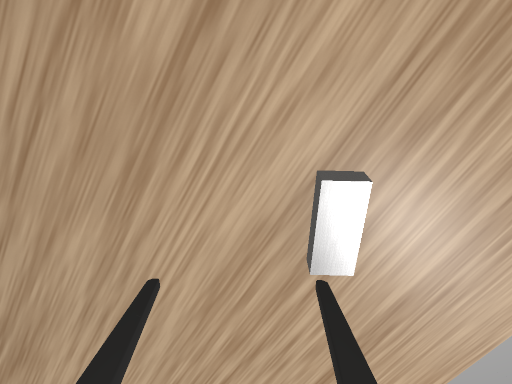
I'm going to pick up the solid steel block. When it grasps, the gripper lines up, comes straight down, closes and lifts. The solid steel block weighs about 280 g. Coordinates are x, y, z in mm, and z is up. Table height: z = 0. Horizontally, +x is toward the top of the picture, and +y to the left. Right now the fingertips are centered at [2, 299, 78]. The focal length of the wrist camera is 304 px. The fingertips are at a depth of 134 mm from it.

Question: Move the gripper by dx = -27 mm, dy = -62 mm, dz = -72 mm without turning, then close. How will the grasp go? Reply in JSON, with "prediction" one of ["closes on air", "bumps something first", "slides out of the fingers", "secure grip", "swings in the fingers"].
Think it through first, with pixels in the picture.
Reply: Open fingertips: [284, 241] and [384, 242]
Their height above the table: 5 mm
Way in: clear.
The fingers overlap it by 11 mm from their tips.
Width at the pads: 29 mm
Once gripped, the pads press on it head-on.
Weight: about 280 g
Center of mass: [335, 224], 15 mm horizontally from the middle of where it's gripped
The pads can hold that.
Answer: {"prediction": "secure grip"}

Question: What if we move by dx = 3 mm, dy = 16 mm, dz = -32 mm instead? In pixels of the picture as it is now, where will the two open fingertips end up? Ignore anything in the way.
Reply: [147, 237] and [275, 238]

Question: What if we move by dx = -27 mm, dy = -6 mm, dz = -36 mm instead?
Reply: [194, 276] and [312, 277]

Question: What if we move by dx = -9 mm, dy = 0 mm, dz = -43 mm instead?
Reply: [183, 243] and [302, 244]

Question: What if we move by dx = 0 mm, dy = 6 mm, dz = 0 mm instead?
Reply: [145, 282] and [301, 284]

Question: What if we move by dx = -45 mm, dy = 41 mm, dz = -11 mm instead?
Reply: [100, 332] and [228, 333]

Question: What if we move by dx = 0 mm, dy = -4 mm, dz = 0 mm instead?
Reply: [167, 283] and [323, 284]

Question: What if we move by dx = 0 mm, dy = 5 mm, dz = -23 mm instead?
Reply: [163, 251] and [297, 252]

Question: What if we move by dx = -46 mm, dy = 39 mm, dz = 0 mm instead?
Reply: [95, 353] and [231, 355]
